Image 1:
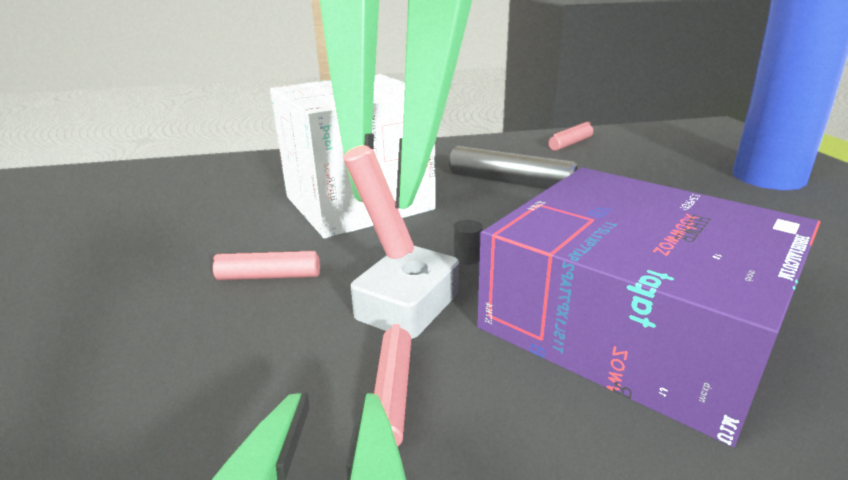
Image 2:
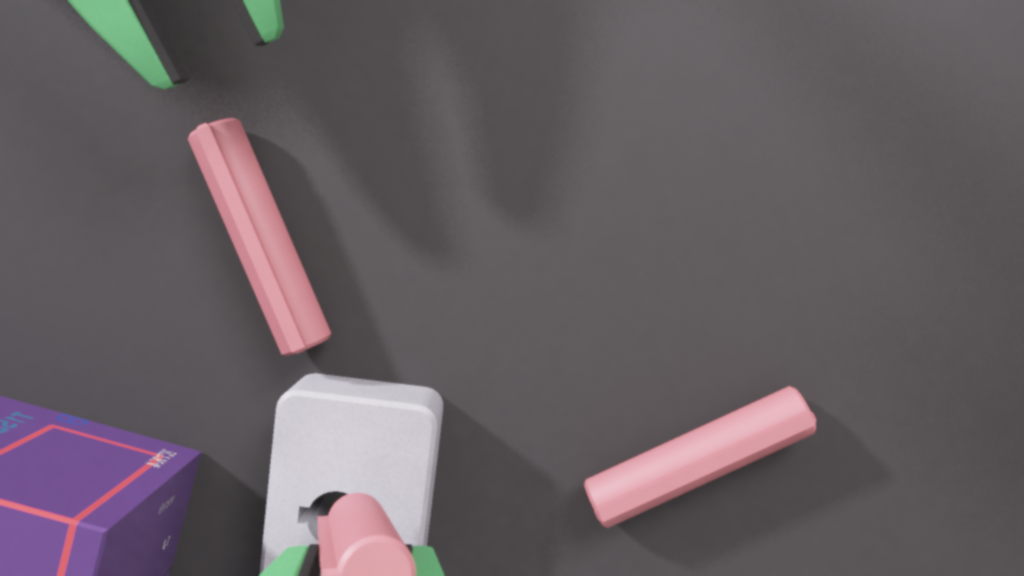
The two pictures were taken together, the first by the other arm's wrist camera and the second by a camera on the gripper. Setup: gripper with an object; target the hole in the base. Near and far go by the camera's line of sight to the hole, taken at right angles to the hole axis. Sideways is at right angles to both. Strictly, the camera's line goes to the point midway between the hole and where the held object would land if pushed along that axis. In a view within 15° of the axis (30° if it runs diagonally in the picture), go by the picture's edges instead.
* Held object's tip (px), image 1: [399, 251]
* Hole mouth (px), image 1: [414, 267]
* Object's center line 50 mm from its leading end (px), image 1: [359, 161]
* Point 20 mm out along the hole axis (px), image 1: [413, 231]
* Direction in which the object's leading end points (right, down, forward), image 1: [0.31, 0.79, 0.53]
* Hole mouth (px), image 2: [335, 519]
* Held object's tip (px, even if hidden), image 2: [356, 521]
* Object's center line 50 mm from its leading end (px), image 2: [374, 570]
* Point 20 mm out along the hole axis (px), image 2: [316, 556]
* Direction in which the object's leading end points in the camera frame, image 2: [-0.23, 0.10, 0.97]
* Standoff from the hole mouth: 9.3 mm
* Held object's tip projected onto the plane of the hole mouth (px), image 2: [363, 505]
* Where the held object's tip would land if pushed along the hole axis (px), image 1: [400, 268]
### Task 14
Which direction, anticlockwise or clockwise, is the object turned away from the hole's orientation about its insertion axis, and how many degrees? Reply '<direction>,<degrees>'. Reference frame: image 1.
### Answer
anticlockwise,7
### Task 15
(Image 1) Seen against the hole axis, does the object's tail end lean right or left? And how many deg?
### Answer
Left, 17°
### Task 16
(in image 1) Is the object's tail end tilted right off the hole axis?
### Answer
No
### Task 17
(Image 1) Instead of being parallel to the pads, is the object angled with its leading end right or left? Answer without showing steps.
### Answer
Right
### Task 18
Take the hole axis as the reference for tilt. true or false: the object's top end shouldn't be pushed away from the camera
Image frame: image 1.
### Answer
false
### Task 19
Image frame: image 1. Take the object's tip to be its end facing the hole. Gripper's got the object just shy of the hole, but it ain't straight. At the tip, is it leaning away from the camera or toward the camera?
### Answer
Away
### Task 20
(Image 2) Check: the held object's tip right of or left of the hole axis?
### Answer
Right
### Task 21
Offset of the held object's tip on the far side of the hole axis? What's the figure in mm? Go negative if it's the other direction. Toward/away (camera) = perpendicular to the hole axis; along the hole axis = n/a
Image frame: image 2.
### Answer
-5.6
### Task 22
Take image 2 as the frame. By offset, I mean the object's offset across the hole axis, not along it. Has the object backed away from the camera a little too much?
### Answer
No
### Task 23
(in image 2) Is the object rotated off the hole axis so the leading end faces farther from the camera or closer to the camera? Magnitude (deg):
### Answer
Farther, 17°
